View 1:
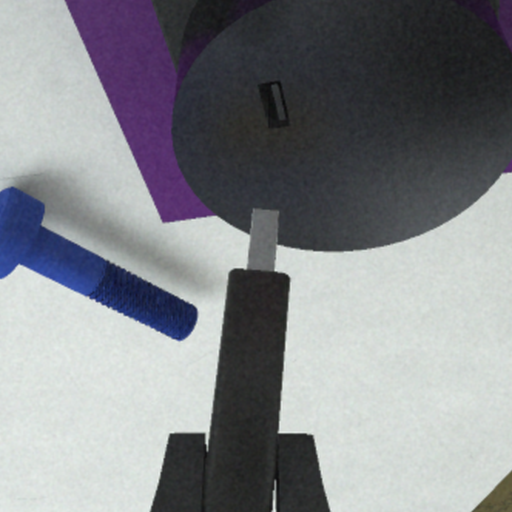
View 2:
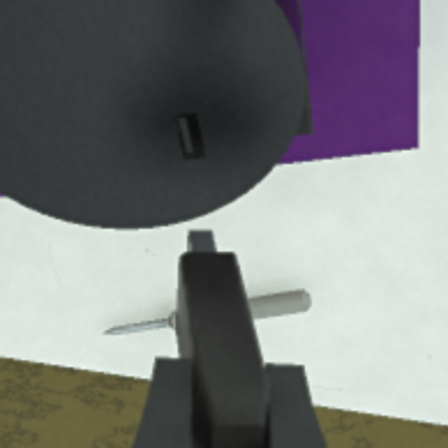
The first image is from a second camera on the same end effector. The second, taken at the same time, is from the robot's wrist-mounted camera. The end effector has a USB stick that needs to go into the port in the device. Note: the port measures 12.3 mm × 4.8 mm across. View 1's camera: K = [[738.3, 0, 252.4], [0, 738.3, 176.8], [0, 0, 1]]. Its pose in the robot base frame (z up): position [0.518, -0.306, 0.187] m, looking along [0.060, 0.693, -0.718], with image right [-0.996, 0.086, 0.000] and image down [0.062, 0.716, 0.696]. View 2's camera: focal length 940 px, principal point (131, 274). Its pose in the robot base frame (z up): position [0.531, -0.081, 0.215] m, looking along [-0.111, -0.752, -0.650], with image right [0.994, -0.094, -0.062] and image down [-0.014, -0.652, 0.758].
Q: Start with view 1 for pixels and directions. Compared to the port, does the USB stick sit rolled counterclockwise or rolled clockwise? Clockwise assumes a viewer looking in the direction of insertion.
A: clockwise
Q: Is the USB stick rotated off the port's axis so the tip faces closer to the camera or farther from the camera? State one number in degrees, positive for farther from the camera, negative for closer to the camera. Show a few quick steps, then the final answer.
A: If it were straight, the USB stick would be seen about 48° from end-on
It's seen about 65° from end-on
Its rear end leans 65 - 48 = 17° farther from the camera, so its tip points closer to the camera
Answer: -17
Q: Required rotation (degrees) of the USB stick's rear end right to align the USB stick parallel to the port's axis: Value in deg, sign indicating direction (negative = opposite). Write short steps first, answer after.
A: Tip at (265, 223)
30 mm back along its center line: (248, 396)
If it were straight, that would be at (268, 374)
The difference has a component of 21.4 px left
At about 6.59 px/mm, that's 21.4 / 6.59 = 3.2 mm
Its rear end leans asin(3.2 / 30) = 6° that way, so its tip points right
Answer: 6
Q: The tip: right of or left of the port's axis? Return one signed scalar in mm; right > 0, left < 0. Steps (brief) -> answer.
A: Tip at (265, 223), port at (274, 105)
Gap along the axis ≈ 33.1 mm
Pushed straight in, it lands at (263, 105)
Its miss has a component of 10.8 px left
Scale that way ≈ 4.81 px/mm
Offset = 10.8 / 4.81 = 2.2 mm
Answer: -2.2
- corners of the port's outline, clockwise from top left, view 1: (257, 84), (280, 80), (290, 125), (269, 129)
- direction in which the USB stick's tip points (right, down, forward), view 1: [0.10, -0.87, 0.48]
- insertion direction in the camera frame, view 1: [0.00, -0.70, 0.72]
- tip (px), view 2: (198, 257)
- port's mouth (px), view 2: (190, 137)
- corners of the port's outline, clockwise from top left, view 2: (173, 115), (196, 112), (206, 157), (184, 160)
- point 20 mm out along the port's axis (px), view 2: (187, 206)
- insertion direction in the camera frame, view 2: [0.06, -0.76, 0.65]
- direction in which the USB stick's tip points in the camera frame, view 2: [-0.04, -0.53, 0.85]
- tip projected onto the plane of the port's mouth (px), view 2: (201, 137)
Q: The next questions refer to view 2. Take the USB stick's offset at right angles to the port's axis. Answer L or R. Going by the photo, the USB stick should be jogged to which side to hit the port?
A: L
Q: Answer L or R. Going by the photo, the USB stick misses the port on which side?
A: R
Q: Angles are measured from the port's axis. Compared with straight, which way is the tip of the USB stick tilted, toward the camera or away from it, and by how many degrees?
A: Away from the camera, 17°
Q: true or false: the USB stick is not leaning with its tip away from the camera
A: false
